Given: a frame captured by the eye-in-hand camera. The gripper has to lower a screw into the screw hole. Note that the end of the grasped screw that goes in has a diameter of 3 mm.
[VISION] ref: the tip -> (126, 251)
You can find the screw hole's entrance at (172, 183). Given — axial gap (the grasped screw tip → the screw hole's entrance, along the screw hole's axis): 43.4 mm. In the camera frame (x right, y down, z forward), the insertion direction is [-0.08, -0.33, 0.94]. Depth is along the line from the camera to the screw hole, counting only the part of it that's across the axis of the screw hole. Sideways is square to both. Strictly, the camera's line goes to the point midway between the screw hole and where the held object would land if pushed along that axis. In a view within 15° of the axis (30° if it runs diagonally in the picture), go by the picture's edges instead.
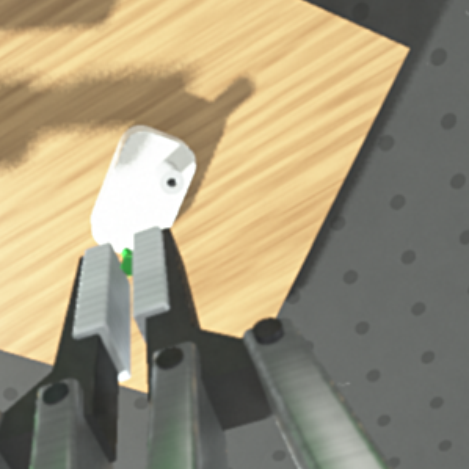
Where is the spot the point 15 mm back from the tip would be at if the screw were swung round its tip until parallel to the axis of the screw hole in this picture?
(131, 273)
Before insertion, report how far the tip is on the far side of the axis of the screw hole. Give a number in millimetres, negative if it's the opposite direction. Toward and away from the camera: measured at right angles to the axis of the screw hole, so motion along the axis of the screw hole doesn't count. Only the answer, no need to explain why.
+0.5
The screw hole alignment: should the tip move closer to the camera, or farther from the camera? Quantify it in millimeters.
0.5 mm closer
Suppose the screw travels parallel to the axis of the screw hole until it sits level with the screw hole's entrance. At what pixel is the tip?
(116, 207)
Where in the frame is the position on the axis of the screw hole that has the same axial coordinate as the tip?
(196, 222)
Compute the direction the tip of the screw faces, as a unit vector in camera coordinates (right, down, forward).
[-0.06, -0.13, 0.99]
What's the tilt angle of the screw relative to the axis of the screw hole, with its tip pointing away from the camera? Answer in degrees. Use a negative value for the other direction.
+12
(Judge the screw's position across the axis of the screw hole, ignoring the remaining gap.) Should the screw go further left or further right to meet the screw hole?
right
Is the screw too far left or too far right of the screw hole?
left
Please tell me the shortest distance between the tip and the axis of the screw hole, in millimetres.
19.8
